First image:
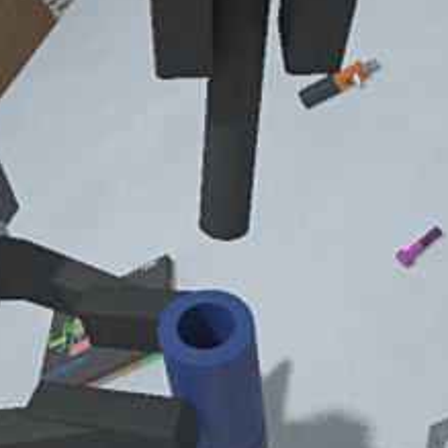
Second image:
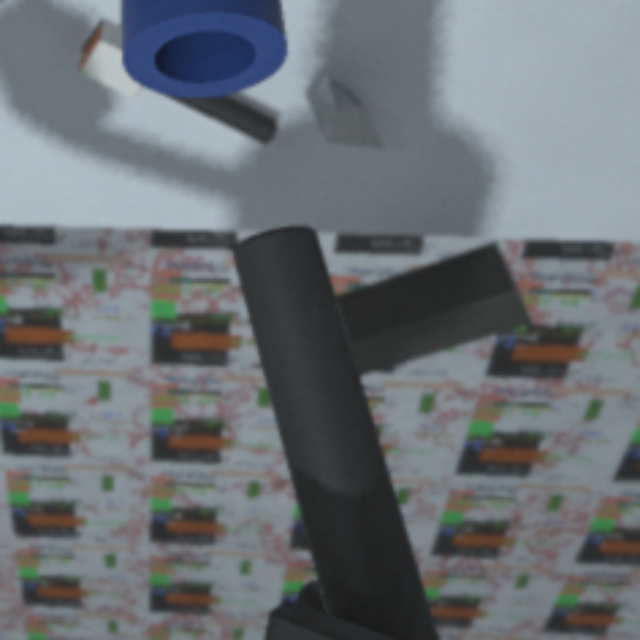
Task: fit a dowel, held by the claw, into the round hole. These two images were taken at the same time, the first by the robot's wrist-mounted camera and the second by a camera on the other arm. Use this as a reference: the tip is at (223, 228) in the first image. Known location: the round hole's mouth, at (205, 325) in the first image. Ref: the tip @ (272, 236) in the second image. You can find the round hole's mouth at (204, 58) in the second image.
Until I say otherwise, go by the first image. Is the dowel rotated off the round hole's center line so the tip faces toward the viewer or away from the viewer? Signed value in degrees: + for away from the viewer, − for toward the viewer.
-7

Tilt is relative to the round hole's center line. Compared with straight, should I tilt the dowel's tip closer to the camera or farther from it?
Farther from the camera.

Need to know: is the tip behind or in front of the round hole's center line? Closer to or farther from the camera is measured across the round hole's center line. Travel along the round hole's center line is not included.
behind

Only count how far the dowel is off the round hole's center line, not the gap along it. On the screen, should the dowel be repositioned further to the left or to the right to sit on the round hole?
It should be repositioned further to the left.

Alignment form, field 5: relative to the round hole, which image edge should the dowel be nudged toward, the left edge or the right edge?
Left edge

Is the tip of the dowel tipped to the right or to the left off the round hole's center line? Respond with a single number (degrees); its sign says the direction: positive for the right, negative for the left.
-10

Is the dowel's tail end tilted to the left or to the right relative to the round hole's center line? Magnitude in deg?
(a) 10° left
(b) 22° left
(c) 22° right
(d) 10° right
d
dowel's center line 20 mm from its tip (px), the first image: (230, 134)
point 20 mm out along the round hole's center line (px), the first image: (193, 252)
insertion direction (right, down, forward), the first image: [0.15, 0.84, 0.52]
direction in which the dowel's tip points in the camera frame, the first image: [-0.03, 0.91, 0.41]
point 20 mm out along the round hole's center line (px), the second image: (218, 215)
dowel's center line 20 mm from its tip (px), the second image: (325, 425)
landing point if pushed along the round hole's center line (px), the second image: (253, 75)
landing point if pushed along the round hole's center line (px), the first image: (234, 304)
